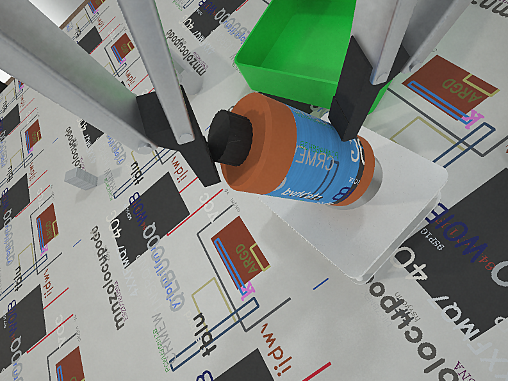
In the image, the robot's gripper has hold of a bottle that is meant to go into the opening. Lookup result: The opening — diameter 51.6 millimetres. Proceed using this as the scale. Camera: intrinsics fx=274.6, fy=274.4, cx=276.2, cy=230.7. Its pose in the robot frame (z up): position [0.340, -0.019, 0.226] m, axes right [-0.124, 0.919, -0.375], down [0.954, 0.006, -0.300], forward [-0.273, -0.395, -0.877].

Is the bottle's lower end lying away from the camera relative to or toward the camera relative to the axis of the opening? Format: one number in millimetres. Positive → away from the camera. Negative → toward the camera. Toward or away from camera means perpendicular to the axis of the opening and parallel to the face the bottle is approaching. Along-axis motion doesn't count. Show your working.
Bottom at x=344, y=171, opening at x=346, y=178
Gap along the axis ≈ 19.0 mm
Pushed straight in, it lands at x=349, y=183
Its miss has a component of 6.5 px toward the camera
Scale that way ≈ 1.18 px/mm
Offset = 6.5 / 1.18 = 5.5 mm
Answer: -5.5
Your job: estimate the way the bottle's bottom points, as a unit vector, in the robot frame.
[-0.22, 0.48, -0.85]
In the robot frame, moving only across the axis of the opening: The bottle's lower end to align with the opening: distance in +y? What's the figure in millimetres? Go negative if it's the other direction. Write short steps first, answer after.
Move right ≈ -0.7 mm, along [-0.32, 0.95, 0.00]
Move away from the camera ≈ 5.5 mm, along [-0.95, -0.32, 0.00]
y: -0.7 × 0.95 + 5.5 × -0.32 = -2.4 mm
Answer: -2.4
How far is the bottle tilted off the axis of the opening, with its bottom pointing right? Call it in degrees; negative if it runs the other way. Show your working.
Bottom at x=344, y=171
50 mm back along its center line: x=289, y=155
If it were straight, that would be at x=329, y=124
The difference has a component of 49.4 px left
At about 1.87 px/mm, that's 49.4 / 1.87 = 26.4 mm
Its back end leans asin(26.4 / 50) = 32° that way, so its bottom points right
Answer: 32
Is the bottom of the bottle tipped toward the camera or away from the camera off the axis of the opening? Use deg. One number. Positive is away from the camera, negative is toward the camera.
4
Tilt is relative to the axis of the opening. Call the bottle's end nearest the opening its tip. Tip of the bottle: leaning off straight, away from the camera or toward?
Away
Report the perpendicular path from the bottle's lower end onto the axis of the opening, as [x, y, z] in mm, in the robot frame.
[-5.0, -2.4, 0.0]
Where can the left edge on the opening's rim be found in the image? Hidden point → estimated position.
x=313, y=189
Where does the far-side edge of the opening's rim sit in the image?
x=337, y=150
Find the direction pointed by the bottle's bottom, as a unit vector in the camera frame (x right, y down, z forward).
[0.79, 0.04, 0.61]
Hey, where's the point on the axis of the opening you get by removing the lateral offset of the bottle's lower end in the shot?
x=341, y=165
